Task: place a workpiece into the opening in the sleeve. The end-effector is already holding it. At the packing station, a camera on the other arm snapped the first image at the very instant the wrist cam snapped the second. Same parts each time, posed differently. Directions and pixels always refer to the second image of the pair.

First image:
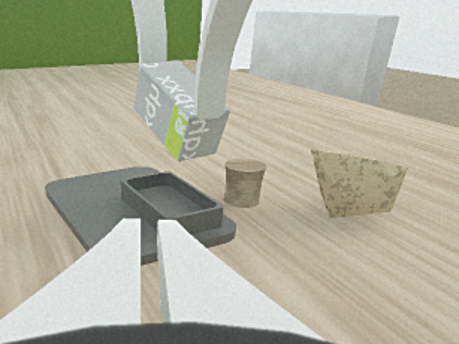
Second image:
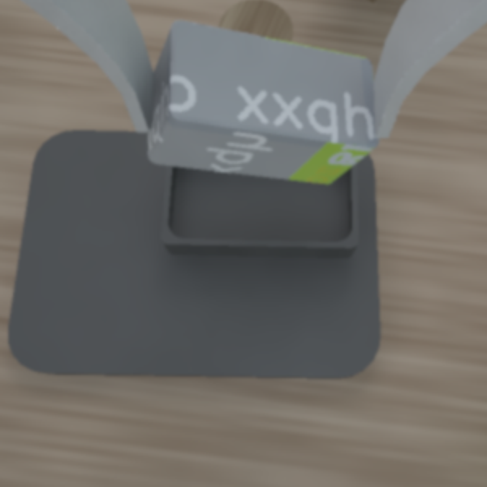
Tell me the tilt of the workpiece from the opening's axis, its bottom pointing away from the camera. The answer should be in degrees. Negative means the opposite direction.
1
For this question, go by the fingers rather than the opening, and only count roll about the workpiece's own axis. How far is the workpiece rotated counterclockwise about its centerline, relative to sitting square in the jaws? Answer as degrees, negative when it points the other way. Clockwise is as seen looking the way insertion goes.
3
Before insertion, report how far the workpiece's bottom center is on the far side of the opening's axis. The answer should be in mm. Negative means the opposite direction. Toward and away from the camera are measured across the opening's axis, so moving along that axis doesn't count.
4.2
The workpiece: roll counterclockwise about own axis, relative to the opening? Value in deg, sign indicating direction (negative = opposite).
3
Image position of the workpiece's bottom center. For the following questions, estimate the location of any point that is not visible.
[244, 132]
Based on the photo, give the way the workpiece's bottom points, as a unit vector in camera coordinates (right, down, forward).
[-0.38, 0.29, 0.88]

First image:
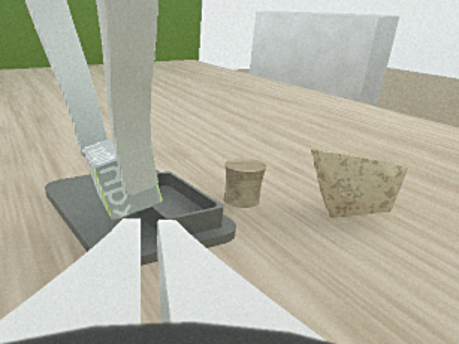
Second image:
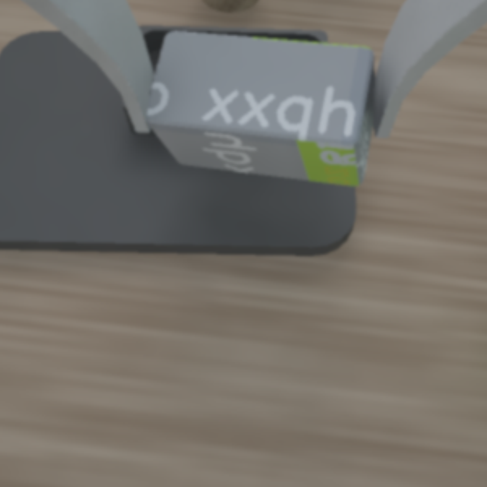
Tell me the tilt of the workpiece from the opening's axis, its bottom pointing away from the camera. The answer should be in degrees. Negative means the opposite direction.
12
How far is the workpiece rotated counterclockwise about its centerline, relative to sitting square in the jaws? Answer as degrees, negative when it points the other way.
-10
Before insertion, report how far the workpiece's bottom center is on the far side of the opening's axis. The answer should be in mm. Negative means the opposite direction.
-31.2
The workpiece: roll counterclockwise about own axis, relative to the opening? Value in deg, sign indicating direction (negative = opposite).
-12
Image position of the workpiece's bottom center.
[275, 133]
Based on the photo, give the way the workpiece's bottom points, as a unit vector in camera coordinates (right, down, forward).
[0.16, 0.30, 0.94]

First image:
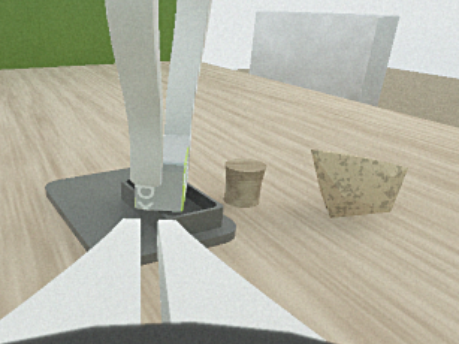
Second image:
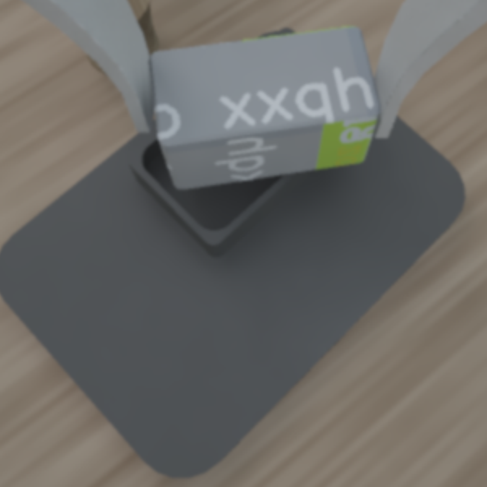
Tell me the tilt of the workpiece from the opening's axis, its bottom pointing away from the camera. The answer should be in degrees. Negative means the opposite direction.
-1
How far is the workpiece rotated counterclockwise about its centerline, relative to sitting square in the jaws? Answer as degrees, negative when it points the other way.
11
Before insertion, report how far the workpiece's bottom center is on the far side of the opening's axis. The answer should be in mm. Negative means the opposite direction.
-2.1
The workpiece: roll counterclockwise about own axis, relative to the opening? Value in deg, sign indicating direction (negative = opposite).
-35
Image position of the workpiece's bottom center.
[264, 135]
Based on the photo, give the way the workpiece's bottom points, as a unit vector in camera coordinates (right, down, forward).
[-0.03, 0.34, 0.94]
